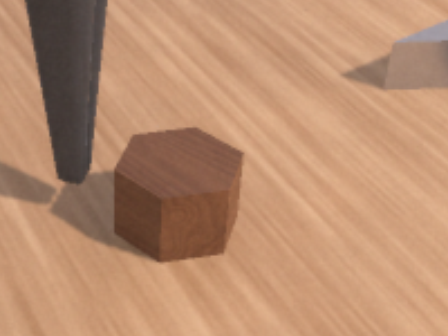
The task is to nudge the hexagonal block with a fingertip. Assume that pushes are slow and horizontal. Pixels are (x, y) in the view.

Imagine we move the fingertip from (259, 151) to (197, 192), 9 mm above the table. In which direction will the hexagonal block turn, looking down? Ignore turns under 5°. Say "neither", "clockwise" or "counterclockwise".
neither
